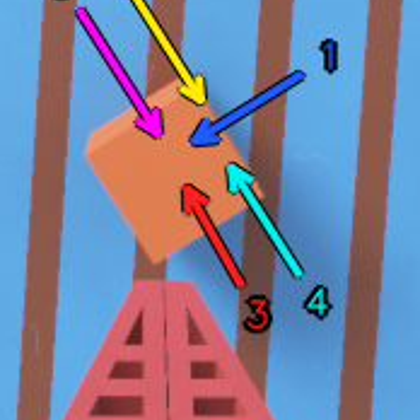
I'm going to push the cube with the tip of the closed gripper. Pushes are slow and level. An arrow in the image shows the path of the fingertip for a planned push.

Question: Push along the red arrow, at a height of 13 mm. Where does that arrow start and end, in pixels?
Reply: From (240, 284) to (187, 189)

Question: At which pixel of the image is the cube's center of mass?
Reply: (172, 163)

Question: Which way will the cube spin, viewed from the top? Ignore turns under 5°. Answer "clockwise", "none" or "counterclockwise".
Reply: none
